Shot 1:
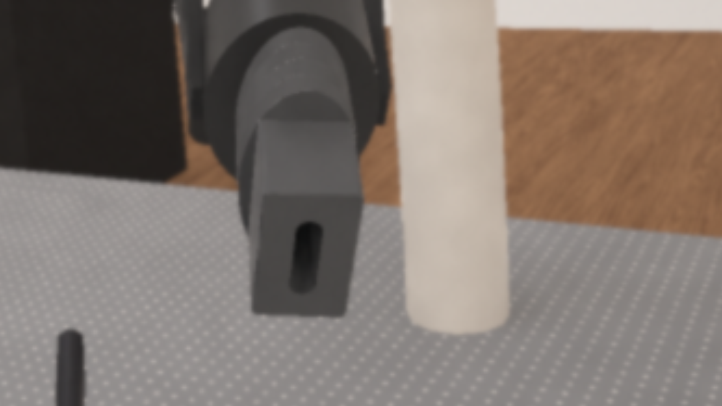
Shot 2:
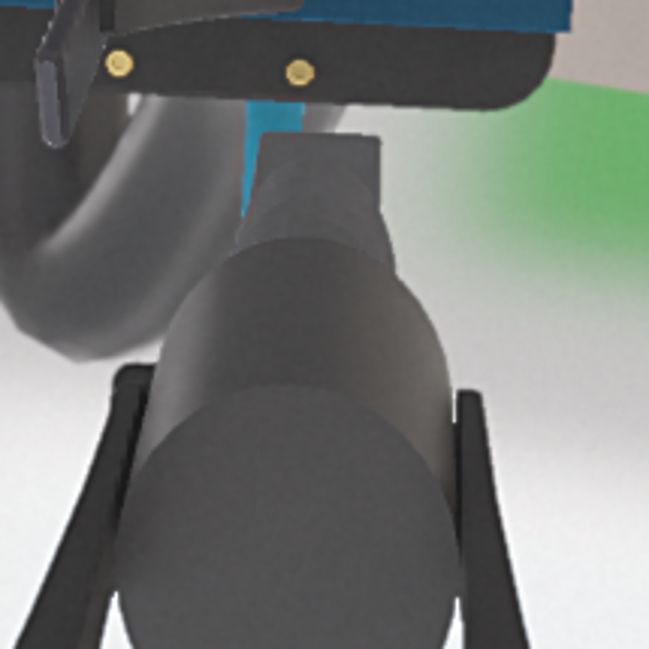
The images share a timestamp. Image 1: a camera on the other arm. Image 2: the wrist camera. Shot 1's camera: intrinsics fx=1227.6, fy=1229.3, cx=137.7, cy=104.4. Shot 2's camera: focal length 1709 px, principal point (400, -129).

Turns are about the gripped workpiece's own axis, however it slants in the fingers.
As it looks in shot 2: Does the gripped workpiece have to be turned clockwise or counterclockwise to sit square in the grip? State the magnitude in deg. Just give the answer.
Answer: 0°
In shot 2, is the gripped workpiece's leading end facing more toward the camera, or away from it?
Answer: Away
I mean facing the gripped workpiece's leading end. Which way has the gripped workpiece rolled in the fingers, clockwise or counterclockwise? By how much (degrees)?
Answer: 0°
